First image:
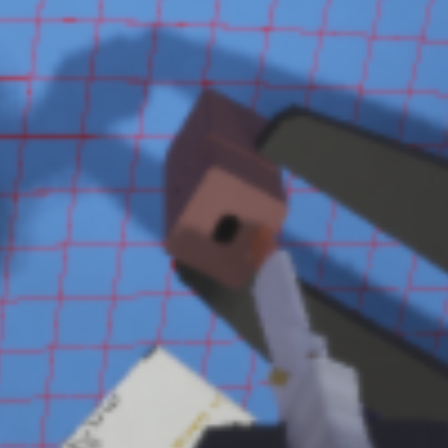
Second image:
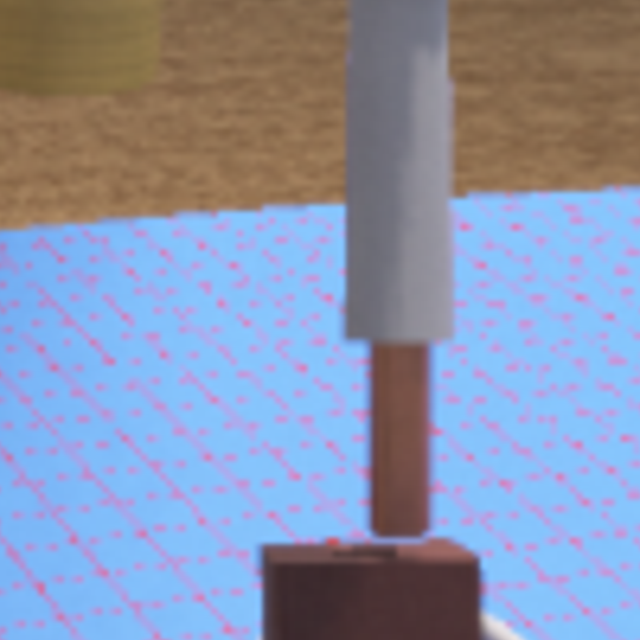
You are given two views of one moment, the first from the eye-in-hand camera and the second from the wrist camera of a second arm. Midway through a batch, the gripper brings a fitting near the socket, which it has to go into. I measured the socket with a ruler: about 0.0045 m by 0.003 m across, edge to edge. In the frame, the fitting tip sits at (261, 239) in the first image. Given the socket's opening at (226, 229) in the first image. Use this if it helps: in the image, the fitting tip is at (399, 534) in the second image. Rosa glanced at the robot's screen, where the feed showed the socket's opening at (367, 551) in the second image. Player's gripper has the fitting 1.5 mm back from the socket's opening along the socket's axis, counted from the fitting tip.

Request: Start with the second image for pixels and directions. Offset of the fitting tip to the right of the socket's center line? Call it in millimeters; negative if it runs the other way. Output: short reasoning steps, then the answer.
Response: Tip at (399, 534), socket at (367, 551)
Gap along the axis ≈ 1.5 mm
Pushed straight in, it lands at (400, 557)
Its miss has a component of 32.6 px right
Scale that way ≈ 15.35 px/mm
Offset = 32.6 / 15.35 = 2.1 mm
Final answer: 2.1
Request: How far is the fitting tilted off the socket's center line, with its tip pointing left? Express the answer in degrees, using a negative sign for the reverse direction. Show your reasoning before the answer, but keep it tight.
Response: Tip at (399, 534)
30 mm back along its center line: (398, 64)
If it were straight, that would be at (390, 66)
The difference has a component of 7.3 px right
At about 15.97 px/mm, that's 7.3 / 15.97 = 0.5 mm
Its back end leans asin(0.5 / 30) = 1° that way, so its tip points left
Final answer: 1
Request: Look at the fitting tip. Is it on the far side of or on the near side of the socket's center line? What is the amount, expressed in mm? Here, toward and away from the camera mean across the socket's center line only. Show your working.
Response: The second image: tip at (399, 534), socket at (367, 551)
The first image: tip at (261, 239), socket at (226, 229)
Let g be the gap along the axis, d the offset away from the second image's camera, and s the offset to the right in the second image
s ≈ 2.1 mm
In the second image it looks 1.0 mm out along the axis: 0.99 g + 0.12 d = 1.0
In the first image it looks 4.4 mm across the axis (right is positive): -0.72 d + 0.69 s = 4.4
Solving: g = 1.5 mm, d = -4.1 mm
Final answer: Near side, 4.1 mm
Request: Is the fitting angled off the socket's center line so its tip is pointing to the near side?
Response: No
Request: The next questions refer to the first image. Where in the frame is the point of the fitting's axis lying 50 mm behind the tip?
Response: (312, 422)
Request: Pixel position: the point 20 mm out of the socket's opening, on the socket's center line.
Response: (231, 287)
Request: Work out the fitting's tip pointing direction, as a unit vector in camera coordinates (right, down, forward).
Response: [-0.12, -0.52, 0.85]
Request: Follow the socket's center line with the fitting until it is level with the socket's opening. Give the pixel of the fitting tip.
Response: (261, 235)
